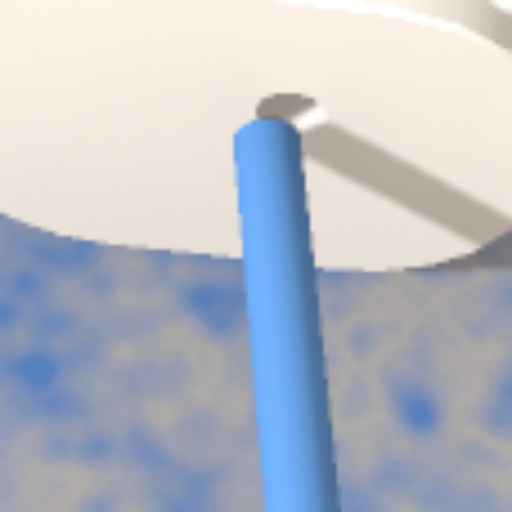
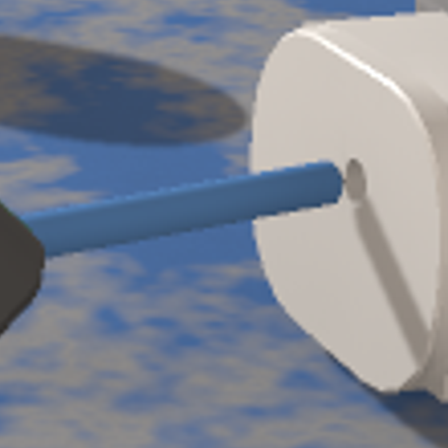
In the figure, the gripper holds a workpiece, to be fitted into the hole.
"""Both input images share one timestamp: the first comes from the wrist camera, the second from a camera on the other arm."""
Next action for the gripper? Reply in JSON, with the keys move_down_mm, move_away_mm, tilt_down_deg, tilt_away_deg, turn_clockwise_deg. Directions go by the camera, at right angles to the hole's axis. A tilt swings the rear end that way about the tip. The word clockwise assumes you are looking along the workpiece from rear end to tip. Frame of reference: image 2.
{"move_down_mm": 0.3, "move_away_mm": -1.5, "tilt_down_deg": -4, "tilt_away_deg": 8, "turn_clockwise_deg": 0}
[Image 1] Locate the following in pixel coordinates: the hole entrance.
x=291, y=114
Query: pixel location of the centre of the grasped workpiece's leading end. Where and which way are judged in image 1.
x=266, y=133
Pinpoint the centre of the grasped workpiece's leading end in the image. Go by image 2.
x=333, y=181
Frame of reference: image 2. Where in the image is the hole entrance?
x=355, y=182
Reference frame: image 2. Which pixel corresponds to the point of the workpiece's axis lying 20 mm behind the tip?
x=165, y=212
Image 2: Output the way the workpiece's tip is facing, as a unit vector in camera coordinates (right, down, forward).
[0.90, -0.20, 0.39]
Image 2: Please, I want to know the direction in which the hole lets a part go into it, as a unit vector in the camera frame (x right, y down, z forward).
[0.96, -0.13, 0.26]
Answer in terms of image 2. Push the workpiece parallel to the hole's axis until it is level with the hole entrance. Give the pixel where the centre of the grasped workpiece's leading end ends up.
x=348, y=180
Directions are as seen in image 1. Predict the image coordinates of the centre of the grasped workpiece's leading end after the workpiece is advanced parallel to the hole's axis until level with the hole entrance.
x=268, y=113
